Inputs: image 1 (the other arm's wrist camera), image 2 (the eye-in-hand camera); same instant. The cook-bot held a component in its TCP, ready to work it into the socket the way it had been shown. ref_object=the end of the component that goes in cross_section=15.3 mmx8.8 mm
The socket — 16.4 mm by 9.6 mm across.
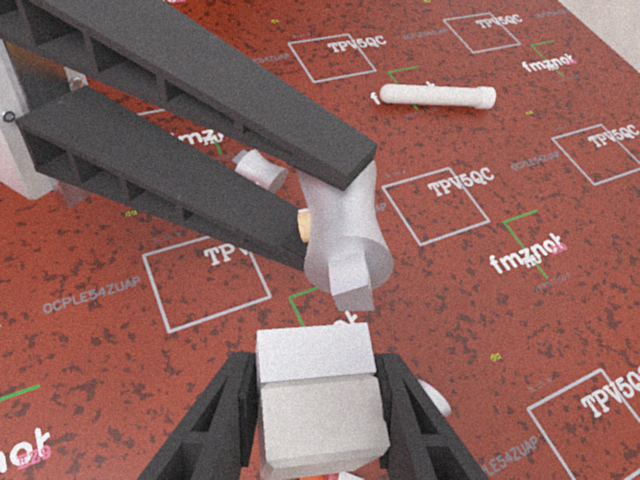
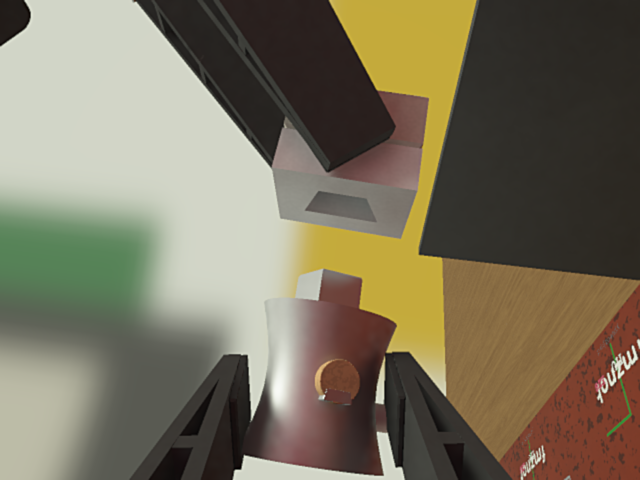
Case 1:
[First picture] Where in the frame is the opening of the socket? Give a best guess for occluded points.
(304, 349)
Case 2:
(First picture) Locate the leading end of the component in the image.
(353, 300)
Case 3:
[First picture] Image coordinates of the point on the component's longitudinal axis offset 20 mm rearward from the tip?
(344, 230)
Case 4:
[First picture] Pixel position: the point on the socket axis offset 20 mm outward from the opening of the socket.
(295, 268)
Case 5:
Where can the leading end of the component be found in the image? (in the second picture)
(336, 277)
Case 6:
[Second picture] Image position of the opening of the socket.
(341, 206)
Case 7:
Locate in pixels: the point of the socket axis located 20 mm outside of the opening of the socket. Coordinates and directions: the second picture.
(324, 294)
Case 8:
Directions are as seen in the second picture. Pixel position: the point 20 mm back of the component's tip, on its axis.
(323, 367)
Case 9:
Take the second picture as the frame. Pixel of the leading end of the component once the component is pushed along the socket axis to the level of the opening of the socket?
(344, 233)
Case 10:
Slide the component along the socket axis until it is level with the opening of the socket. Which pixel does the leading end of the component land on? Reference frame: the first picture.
(361, 346)
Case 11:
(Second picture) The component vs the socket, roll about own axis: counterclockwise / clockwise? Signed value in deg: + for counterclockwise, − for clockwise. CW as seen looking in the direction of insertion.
-19
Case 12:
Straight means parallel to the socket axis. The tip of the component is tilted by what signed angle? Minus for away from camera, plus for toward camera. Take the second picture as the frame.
+3°
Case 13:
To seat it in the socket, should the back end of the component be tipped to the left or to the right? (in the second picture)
left
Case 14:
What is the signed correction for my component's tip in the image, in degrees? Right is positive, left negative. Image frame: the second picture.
3°
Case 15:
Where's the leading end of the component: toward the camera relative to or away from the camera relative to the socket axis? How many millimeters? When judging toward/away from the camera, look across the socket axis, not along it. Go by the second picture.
13 mm away
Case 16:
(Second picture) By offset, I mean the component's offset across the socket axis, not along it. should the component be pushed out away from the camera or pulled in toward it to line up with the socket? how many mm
pulled in toward the camera, 13 mm
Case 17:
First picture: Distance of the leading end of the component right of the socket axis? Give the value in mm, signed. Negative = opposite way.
12
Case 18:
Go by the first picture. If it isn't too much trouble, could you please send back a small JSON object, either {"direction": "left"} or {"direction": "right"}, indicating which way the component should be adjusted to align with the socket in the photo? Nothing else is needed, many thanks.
{"direction": "left"}
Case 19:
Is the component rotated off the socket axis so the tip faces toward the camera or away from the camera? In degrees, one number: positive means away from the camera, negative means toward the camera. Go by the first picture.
-3
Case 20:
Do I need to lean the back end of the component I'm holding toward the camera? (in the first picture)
Yes.
